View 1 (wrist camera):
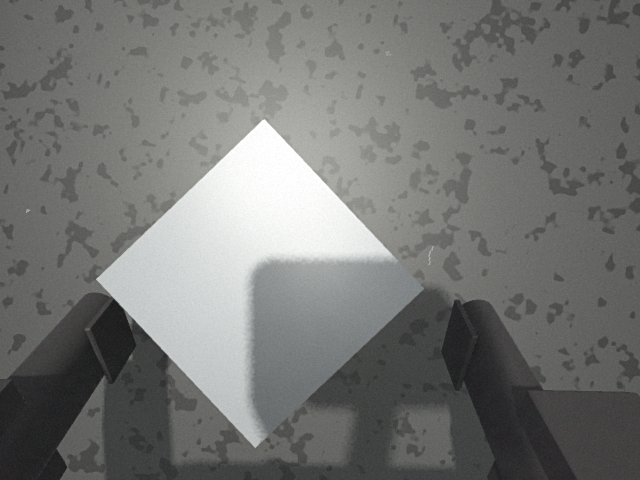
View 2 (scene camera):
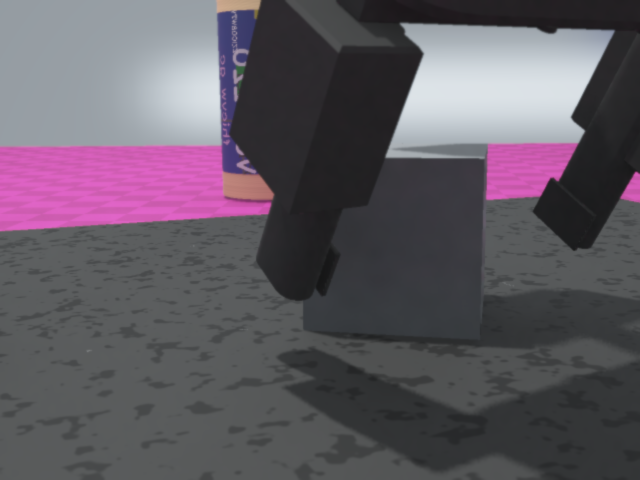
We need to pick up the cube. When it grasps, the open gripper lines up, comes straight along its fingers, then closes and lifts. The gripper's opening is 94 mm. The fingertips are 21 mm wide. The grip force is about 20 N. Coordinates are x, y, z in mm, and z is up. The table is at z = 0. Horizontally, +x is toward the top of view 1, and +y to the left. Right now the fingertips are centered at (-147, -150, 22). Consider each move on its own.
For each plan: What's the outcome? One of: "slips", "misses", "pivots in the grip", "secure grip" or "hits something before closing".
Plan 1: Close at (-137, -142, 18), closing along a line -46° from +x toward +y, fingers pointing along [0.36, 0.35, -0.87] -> secure grip
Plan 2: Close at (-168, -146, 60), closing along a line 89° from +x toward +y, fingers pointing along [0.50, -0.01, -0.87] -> misses
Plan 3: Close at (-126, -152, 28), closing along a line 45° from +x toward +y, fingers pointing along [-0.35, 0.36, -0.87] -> secure grip
